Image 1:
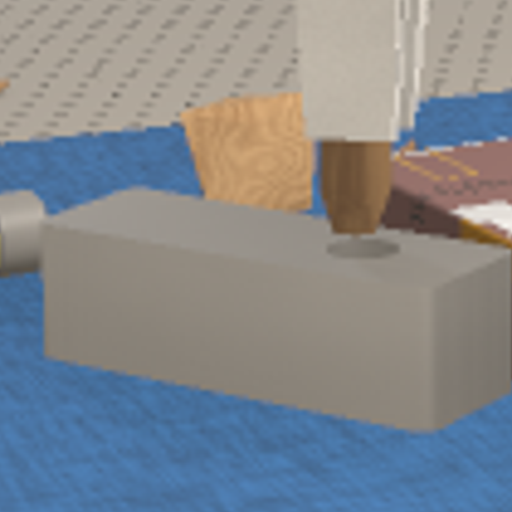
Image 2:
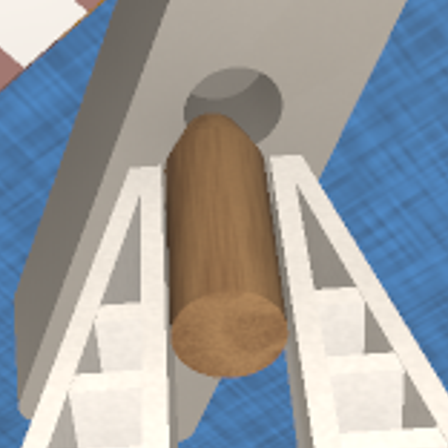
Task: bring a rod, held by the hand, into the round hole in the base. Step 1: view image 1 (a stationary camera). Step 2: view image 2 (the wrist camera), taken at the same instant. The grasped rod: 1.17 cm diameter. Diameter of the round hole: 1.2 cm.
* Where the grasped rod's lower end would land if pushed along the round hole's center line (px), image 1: [354, 243]
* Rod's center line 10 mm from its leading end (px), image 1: [355, 170]
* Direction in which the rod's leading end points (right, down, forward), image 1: [-0.03, 1.00, 0.08]
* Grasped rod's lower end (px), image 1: [353, 231]
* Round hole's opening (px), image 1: [363, 249]
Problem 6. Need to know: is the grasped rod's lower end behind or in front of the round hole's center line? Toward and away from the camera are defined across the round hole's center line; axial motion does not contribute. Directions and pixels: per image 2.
Behind
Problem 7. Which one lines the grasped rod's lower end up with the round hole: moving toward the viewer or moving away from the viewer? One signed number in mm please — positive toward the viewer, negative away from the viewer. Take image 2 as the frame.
1.6
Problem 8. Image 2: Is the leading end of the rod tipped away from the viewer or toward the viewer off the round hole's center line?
Away
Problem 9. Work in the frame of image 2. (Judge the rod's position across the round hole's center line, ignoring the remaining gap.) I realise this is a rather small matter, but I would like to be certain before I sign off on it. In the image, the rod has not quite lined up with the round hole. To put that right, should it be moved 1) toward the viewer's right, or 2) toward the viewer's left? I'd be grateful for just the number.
1
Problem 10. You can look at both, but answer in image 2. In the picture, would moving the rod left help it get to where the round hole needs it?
No
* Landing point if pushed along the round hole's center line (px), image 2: [209, 128]
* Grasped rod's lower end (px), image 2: [211, 137]
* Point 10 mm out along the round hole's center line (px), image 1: [362, 188]
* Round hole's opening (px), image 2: [233, 110]
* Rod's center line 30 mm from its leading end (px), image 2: [226, 299]
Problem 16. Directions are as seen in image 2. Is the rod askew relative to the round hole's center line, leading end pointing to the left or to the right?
Right
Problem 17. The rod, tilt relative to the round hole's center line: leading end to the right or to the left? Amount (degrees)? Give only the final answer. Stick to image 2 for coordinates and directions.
Right, 5°
